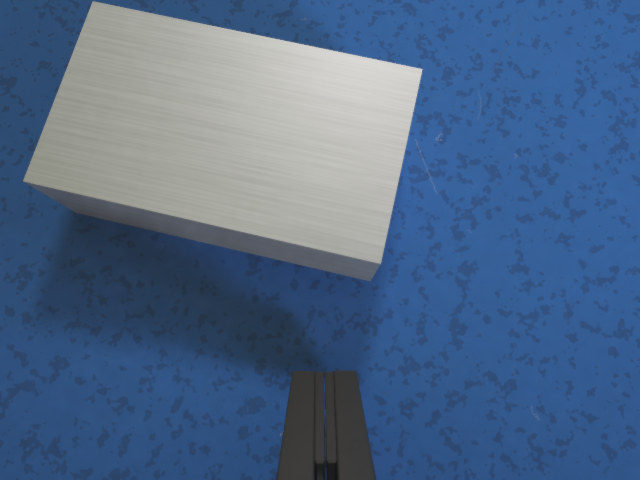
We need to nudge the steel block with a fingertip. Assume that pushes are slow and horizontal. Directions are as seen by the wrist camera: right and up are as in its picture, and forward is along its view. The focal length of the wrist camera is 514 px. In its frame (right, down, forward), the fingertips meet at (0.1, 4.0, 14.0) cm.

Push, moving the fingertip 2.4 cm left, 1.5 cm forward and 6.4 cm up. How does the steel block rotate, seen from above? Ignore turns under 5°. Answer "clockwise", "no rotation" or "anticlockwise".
anticlockwise
